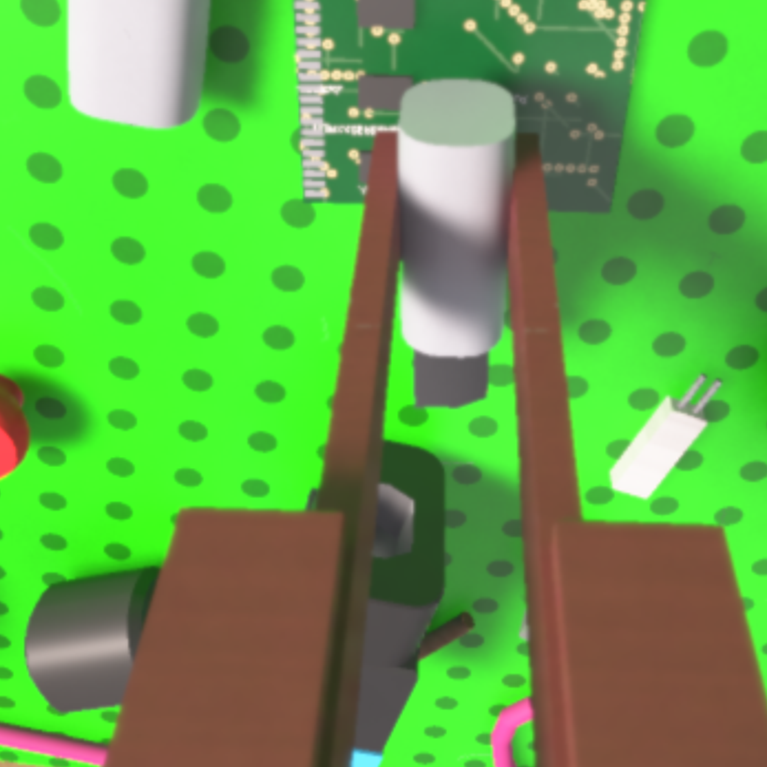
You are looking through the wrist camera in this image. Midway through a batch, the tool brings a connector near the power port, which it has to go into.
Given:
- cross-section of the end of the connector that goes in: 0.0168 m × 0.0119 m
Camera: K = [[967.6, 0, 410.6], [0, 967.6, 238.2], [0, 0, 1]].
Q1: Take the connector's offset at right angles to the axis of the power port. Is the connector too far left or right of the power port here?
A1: right

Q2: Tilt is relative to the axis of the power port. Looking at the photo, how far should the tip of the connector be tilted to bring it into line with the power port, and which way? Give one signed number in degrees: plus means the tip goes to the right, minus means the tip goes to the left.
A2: -15°

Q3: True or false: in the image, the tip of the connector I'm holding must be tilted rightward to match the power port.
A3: False

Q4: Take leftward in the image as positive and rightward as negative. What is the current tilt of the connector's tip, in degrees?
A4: -15°

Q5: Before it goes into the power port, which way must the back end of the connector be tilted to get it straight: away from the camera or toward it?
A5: The back end must be tilted 5° away from the camera.
